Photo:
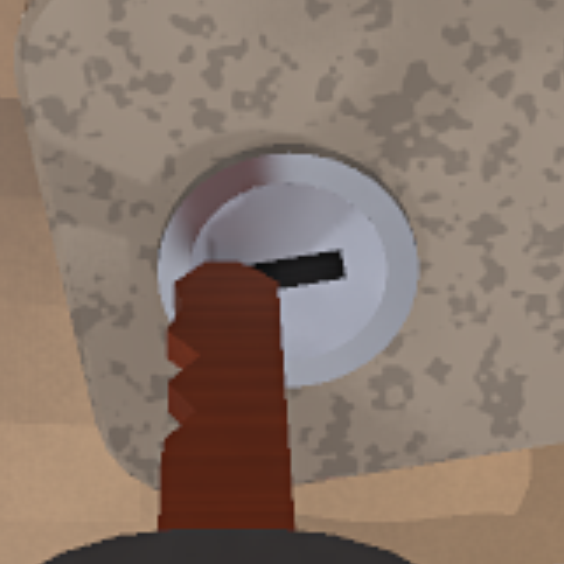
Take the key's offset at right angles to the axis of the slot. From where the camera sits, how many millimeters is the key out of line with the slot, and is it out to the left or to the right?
4.5 mm, to the left

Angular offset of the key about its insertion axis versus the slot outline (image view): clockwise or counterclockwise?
clockwise

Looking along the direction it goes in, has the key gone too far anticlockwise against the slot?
No

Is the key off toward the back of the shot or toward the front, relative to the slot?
Toward the front

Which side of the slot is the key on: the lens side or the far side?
the lens side

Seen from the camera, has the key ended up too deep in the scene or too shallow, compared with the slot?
Too shallow
